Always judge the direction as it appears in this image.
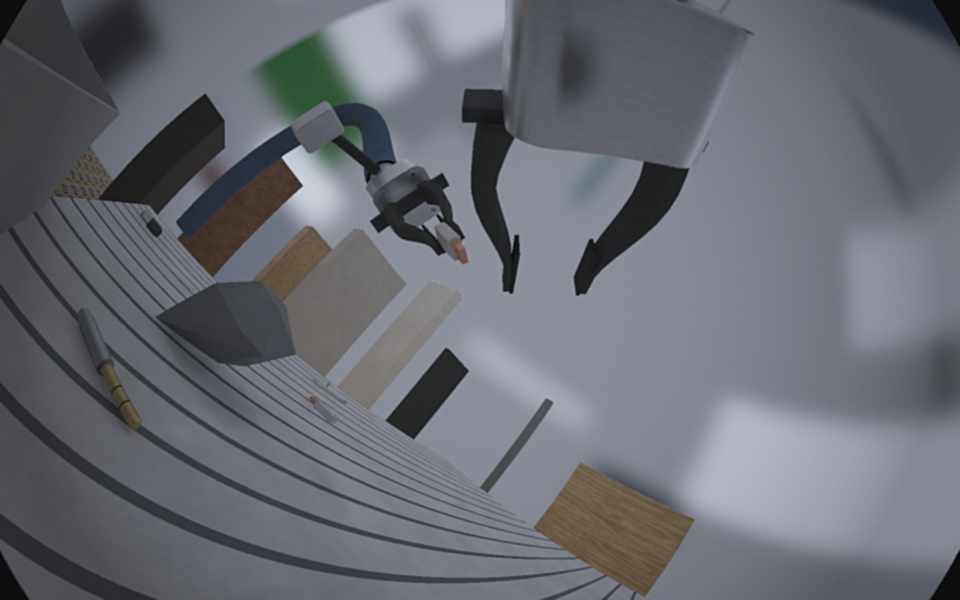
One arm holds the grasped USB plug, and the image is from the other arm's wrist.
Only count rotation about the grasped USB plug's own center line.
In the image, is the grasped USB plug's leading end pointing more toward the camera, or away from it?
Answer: Toward
